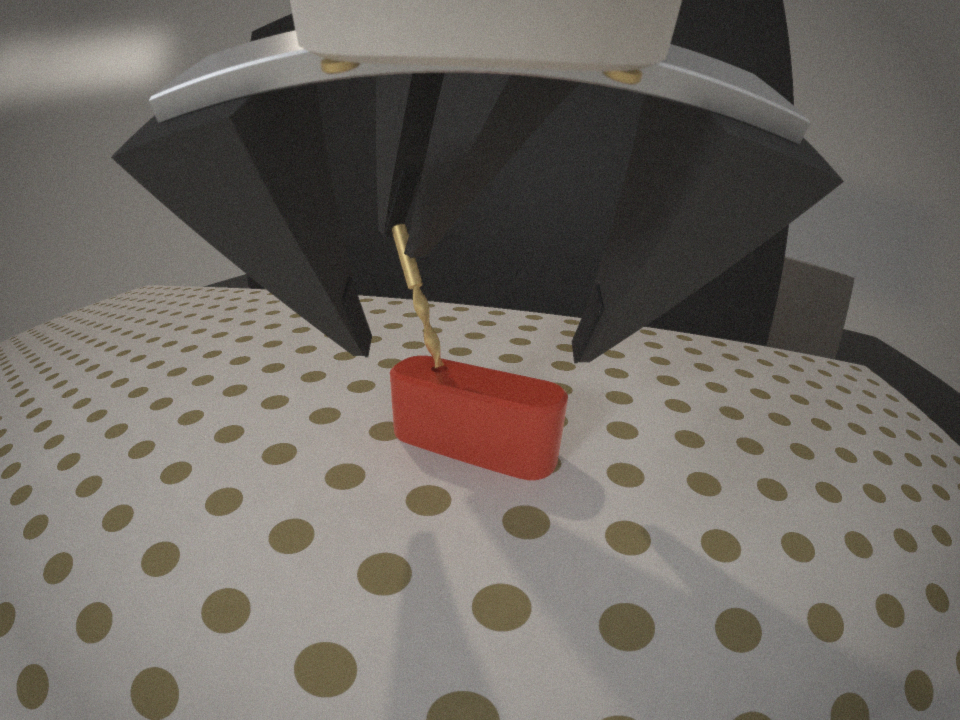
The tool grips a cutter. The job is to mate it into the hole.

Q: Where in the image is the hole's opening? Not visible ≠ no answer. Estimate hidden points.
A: [440, 368]
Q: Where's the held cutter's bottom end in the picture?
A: [439, 366]
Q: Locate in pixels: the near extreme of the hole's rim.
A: [440, 372]
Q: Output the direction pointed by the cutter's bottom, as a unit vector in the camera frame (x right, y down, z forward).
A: [0.29, 0.96, 0.05]
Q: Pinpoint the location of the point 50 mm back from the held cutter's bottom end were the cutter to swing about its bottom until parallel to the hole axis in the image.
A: [440, 242]
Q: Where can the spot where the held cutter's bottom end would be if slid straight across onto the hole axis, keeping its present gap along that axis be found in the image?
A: [440, 366]
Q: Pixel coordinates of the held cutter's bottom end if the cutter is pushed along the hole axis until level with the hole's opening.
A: [439, 368]
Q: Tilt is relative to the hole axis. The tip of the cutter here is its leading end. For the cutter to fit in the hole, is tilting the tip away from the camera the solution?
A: Yes
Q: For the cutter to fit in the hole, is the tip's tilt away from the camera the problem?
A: No
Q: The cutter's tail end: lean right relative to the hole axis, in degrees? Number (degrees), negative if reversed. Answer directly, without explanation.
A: -17
